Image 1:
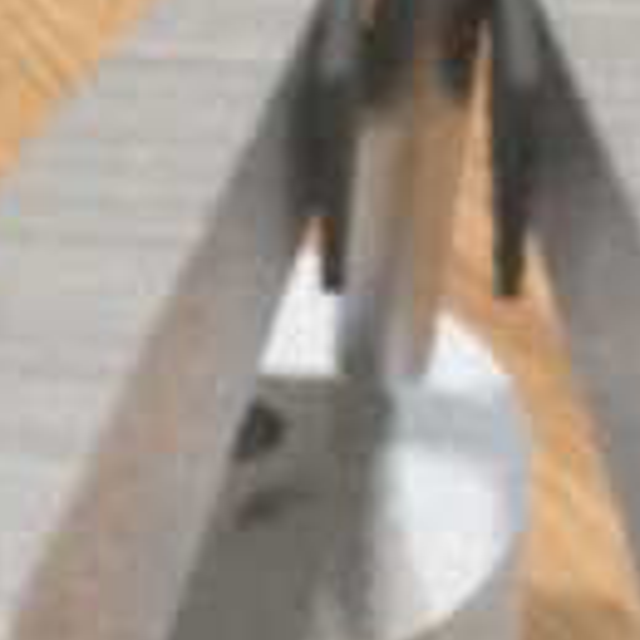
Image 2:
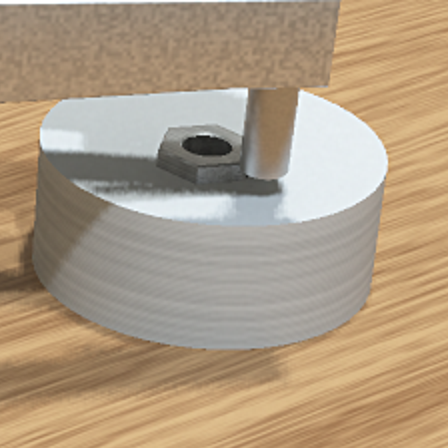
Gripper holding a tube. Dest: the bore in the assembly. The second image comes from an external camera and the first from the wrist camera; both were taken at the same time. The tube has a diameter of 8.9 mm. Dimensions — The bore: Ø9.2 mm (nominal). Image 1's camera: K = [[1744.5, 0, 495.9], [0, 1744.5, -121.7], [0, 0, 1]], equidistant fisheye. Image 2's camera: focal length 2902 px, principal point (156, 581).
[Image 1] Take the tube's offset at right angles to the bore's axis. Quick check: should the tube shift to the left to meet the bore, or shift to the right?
It should shift to the left.
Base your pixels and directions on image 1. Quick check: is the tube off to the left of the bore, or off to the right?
It's off to the right.
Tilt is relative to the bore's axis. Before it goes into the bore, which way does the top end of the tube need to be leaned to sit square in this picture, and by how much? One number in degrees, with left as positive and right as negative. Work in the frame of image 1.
5°
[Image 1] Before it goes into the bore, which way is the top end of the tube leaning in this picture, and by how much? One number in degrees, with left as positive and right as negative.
-5°
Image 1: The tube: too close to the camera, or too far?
Too far
